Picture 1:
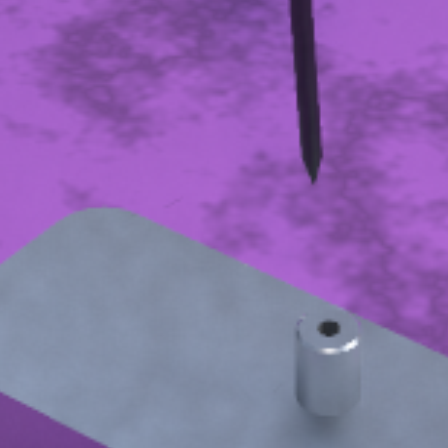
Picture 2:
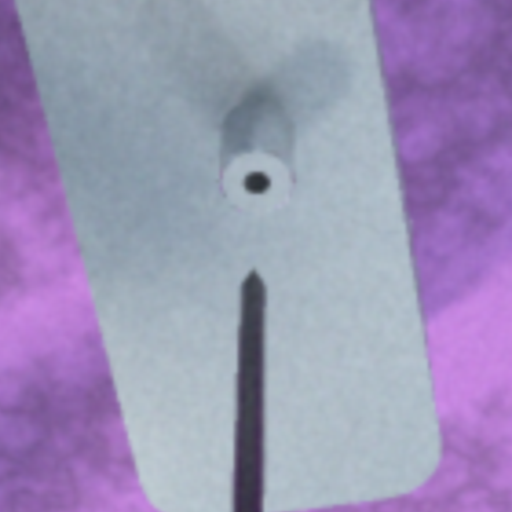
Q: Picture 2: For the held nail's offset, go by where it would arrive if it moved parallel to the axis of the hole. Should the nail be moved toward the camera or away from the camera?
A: away from the camera

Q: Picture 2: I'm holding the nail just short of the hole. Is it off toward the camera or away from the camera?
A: It's off toward the camera.

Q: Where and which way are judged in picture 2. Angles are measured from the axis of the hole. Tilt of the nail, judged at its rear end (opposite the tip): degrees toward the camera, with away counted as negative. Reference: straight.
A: 5°
